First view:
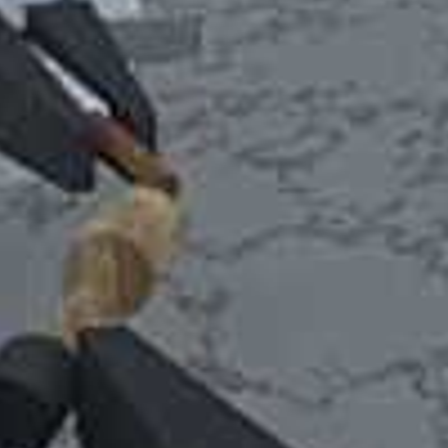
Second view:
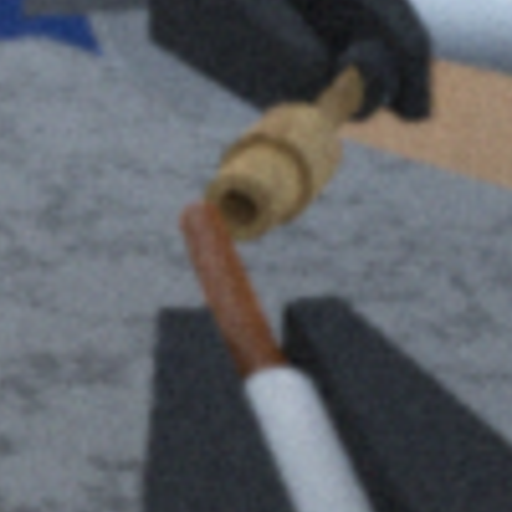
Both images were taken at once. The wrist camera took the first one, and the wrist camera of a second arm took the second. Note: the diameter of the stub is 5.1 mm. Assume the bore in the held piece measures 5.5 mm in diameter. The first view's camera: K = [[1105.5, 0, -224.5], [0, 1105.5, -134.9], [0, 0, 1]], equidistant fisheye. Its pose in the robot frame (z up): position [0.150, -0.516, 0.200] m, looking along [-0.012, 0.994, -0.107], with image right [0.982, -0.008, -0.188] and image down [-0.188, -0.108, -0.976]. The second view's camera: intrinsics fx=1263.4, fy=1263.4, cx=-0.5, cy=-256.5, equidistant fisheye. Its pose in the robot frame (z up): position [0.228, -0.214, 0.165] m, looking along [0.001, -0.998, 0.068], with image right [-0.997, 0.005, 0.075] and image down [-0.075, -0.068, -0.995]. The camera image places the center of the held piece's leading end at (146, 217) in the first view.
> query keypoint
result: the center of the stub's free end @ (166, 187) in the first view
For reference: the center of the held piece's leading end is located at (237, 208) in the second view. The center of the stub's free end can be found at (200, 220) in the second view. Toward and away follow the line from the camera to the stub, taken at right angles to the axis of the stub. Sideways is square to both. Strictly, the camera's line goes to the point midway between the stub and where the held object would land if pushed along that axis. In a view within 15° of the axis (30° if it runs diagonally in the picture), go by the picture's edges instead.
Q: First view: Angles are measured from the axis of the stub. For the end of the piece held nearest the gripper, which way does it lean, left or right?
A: left
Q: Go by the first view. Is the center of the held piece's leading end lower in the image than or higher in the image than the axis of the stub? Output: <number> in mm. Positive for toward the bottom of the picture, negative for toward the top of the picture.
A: 2.2
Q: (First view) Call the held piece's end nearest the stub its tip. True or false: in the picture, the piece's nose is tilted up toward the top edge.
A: True
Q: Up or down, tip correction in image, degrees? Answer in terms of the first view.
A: Down 2.2°
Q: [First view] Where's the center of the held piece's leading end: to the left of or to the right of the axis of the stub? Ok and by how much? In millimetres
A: Left, 5.7 mm
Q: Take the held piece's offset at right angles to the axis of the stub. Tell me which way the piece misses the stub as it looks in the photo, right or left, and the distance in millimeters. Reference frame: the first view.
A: Left, 5.7 millimeters
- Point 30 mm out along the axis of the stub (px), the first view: (236, 252)
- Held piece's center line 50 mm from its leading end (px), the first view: (45, 364)
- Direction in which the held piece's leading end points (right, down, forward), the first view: [0.52, -0.06, 0.85]
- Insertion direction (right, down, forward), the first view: [0.01, -0.02, 1.00]
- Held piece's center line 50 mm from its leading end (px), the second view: (347, 95)
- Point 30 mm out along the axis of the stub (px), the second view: (168, 140)
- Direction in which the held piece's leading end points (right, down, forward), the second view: [-0.52, 0.03, -0.85]
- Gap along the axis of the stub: 7.2 mm
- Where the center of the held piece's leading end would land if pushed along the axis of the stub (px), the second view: (248, 230)
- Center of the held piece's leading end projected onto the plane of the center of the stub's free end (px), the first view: (132, 202)
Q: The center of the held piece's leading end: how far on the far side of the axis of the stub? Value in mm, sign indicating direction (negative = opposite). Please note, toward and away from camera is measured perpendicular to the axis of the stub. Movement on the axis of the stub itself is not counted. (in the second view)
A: 3.8
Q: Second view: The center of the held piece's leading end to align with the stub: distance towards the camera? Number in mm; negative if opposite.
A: 3.8
